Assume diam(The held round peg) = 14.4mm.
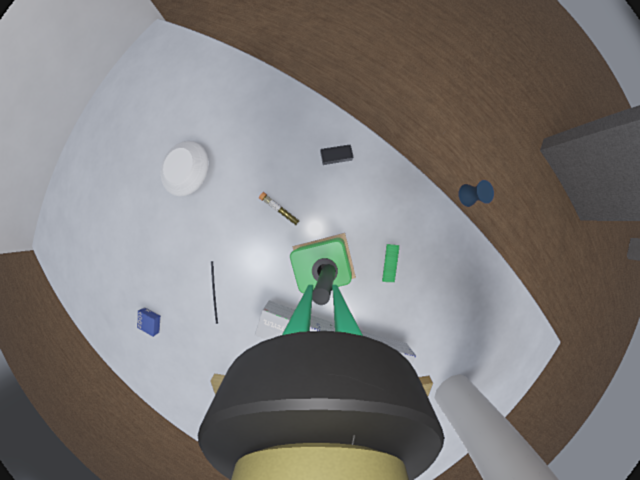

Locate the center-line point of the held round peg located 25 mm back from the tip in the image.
(326, 279)
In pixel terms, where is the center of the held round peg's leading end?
(328, 270)
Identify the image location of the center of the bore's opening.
(324, 271)
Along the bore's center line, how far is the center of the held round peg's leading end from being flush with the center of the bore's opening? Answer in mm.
Hard to tell from nearly end-on: about 0 to 11 mm. A look from the side would help.
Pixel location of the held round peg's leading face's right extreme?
(335, 271)
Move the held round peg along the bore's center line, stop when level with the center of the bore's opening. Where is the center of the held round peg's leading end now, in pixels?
(329, 270)
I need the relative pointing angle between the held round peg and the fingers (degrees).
7°
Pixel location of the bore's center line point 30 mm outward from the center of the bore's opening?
(320, 278)
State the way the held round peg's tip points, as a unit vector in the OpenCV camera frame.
[0.13, -0.18, 0.97]
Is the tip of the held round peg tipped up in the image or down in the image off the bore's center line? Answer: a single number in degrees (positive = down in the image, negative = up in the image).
-6
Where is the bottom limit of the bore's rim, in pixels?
(324, 278)
